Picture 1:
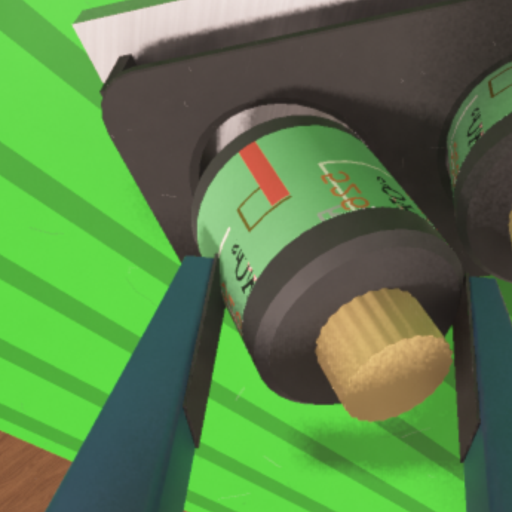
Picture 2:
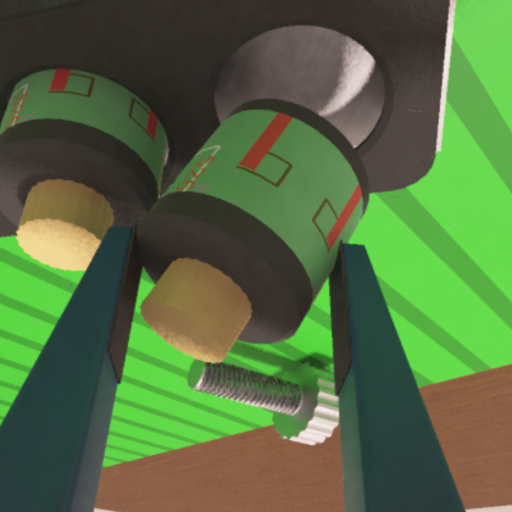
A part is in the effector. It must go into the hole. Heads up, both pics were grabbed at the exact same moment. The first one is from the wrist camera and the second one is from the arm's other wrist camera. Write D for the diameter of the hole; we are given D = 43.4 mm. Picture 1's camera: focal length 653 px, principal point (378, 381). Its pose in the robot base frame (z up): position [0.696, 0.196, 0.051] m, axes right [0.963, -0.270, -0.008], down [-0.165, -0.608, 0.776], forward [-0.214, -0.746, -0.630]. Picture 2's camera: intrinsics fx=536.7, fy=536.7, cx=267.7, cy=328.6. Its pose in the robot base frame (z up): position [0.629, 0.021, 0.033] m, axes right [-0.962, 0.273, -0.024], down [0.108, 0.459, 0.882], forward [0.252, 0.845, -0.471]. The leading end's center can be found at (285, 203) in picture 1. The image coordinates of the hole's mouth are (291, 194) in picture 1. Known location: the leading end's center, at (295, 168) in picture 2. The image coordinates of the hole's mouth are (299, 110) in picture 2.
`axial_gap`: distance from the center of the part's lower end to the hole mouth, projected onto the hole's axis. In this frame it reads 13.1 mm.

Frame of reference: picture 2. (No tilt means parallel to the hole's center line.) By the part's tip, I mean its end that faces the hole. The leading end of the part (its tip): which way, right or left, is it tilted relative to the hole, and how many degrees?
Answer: Right, 26°
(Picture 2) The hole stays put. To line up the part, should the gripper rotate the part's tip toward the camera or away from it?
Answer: Rotate the tip 2° toward the camera.
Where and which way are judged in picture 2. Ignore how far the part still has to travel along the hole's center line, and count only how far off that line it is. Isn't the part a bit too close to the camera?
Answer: No
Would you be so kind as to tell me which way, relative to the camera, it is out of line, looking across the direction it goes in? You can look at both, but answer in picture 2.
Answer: Away from the camera
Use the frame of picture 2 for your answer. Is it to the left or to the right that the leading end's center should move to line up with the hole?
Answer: right
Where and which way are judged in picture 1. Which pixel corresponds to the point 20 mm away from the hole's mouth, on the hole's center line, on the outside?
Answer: (283, 249)
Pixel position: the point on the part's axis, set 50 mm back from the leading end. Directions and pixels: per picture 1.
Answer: (388, 364)
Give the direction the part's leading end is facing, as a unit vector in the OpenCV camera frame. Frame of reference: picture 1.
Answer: [-0.44, -0.71, 0.55]
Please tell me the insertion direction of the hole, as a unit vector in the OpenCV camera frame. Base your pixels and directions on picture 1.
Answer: [0.01, -0.78, 0.63]
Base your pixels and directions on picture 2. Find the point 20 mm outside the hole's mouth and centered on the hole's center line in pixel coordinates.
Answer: (299, 169)
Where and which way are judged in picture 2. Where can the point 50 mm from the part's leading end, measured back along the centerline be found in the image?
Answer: (191, 318)
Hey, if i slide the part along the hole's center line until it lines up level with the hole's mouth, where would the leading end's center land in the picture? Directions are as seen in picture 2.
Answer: (295, 132)
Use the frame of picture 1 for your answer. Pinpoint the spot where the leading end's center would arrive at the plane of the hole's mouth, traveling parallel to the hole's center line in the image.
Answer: (290, 168)
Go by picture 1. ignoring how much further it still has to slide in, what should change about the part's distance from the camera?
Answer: make it farther
